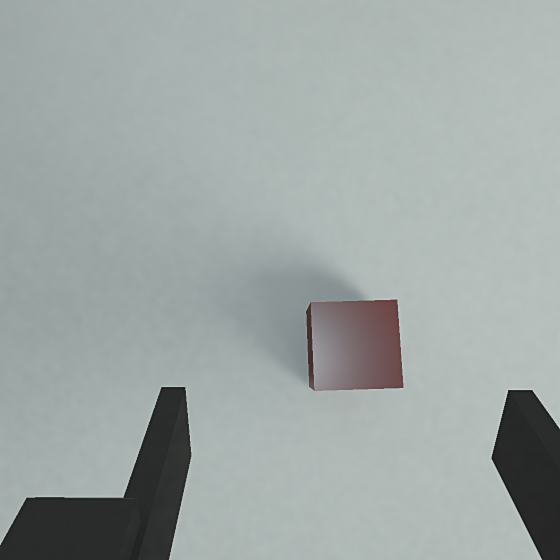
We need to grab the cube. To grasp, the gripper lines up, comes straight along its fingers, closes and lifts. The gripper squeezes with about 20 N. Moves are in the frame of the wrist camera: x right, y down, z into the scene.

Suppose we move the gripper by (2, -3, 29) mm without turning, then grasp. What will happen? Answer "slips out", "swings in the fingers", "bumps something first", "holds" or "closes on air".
holds
